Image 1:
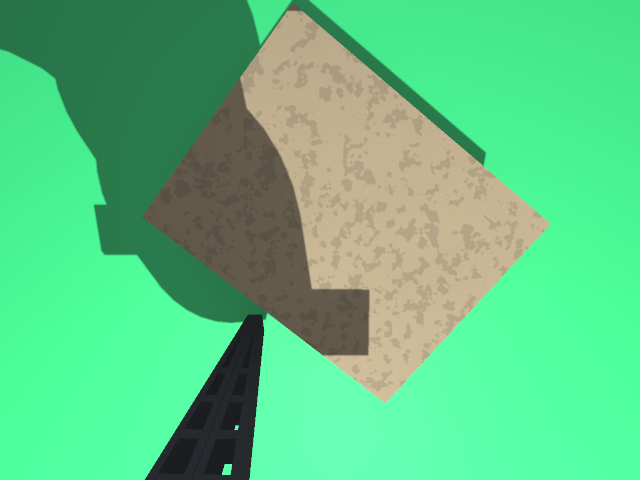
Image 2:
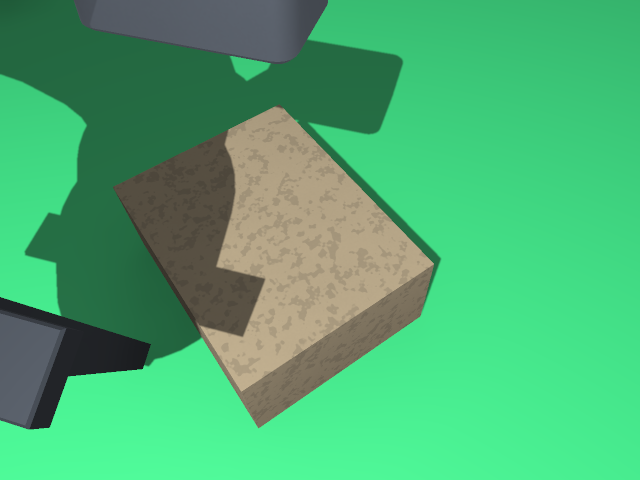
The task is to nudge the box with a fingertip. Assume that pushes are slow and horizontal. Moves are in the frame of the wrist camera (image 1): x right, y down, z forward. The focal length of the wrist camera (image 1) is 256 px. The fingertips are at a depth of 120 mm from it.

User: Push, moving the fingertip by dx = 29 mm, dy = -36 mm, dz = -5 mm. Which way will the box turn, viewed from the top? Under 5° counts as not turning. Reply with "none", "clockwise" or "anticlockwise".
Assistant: none

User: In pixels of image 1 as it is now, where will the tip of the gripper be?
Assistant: [319, 244]

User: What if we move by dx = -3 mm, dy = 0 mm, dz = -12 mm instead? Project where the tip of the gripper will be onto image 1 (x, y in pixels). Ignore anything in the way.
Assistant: [241, 331]
